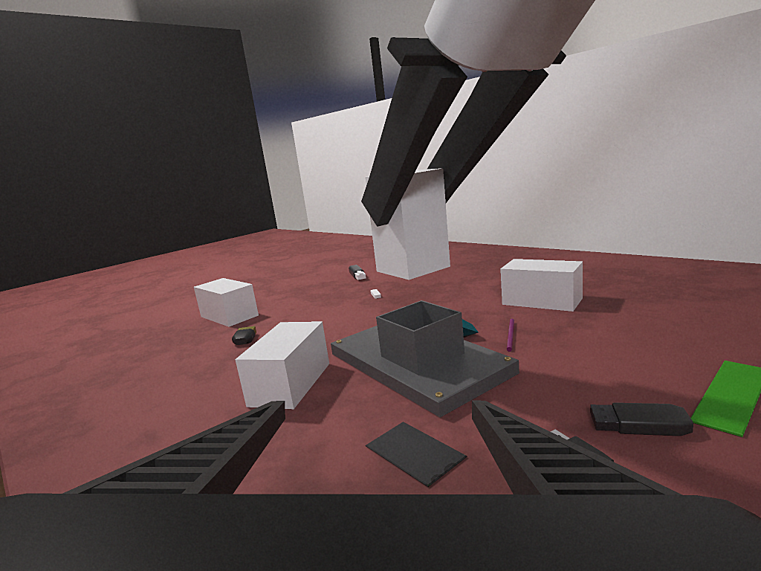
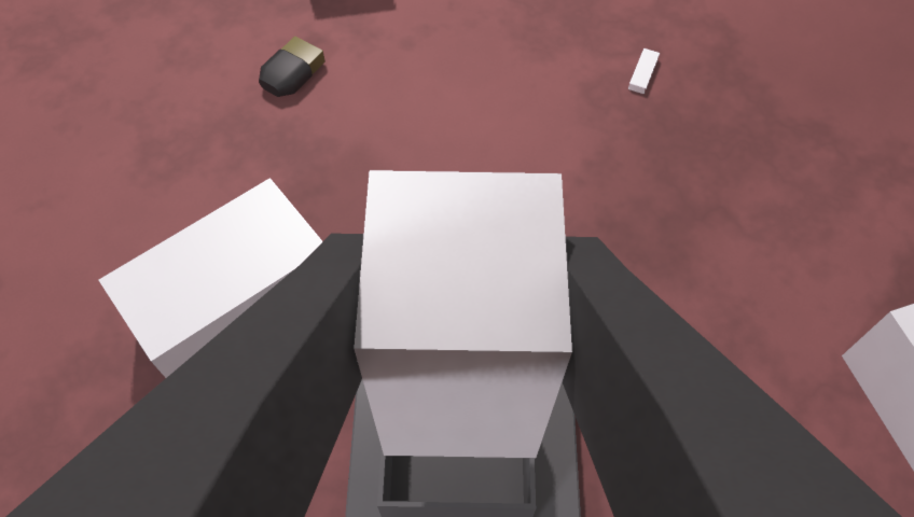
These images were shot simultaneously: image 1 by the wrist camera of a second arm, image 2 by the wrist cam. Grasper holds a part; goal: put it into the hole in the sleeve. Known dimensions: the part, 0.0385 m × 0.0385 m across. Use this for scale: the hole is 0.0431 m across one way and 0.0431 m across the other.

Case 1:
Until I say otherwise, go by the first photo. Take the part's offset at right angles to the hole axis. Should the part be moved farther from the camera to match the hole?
No
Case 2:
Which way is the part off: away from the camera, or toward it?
away
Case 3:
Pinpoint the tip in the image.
(412, 269)
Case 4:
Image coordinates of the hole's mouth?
(417, 314)
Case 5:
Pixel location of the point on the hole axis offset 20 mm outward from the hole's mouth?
(415, 289)
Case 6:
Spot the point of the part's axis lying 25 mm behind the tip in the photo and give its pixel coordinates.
(409, 235)
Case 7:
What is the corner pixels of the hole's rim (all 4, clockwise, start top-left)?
(378, 316), (421, 301), (458, 312), (414, 330)
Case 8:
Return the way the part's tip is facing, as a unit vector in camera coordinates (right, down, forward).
[0.12, 0.95, 0.29]
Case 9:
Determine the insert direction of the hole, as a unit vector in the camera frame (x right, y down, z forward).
[0.12, 0.95, 0.28]
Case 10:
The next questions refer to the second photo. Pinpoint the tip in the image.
(460, 384)
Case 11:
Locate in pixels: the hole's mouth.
(457, 430)
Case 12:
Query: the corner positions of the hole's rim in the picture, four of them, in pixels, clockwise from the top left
(391, 362), (526, 364), (530, 503), (382, 501)
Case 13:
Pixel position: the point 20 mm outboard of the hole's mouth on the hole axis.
(458, 408)
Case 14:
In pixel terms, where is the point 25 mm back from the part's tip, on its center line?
(461, 347)
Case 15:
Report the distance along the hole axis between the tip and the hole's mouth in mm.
35 mm
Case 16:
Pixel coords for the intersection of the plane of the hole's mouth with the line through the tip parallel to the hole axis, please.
(460, 426)
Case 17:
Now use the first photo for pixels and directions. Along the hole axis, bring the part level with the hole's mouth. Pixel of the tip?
(417, 313)
